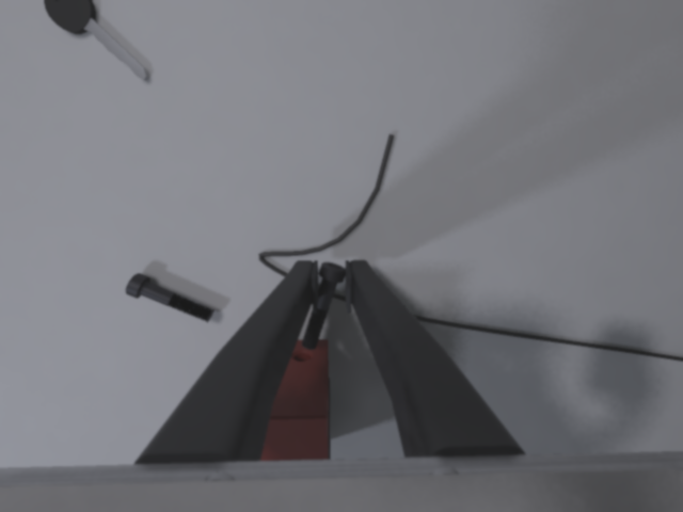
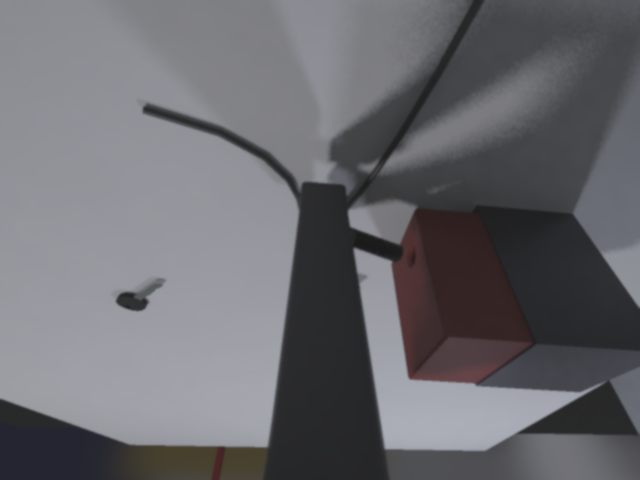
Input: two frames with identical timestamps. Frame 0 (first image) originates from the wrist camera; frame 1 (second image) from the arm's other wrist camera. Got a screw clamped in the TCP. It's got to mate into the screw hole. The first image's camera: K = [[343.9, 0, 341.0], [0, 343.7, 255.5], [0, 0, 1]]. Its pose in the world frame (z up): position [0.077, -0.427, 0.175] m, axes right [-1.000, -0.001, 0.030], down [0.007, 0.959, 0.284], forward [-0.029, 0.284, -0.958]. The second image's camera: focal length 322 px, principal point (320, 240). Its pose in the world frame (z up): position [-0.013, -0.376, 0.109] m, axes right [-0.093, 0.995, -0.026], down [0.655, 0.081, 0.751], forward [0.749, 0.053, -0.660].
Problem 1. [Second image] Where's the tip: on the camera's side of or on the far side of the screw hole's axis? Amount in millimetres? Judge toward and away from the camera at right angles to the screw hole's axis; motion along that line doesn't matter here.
camera's side, 4.5 mm
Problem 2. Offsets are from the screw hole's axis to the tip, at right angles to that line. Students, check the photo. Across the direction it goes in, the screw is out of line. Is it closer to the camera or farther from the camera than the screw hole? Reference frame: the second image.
Closer
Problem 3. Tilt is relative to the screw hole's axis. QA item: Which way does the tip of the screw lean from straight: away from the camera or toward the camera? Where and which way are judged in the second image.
The tip leans 12° away from the camera.
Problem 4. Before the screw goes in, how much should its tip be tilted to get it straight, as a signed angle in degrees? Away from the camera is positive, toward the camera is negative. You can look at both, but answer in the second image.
-12°
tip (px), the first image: (308, 345)
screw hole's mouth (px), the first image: (302, 355)
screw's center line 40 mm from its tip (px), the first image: (332, 271)
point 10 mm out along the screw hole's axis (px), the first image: (301, 337)
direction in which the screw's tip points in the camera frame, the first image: [-0.30, 0.93, 0.21]
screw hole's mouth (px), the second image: (411, 255)
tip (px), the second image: (398, 254)
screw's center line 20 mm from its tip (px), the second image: (356, 239)
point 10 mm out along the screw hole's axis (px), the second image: (388, 253)
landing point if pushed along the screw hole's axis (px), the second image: (415, 255)
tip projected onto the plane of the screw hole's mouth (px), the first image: (309, 358)
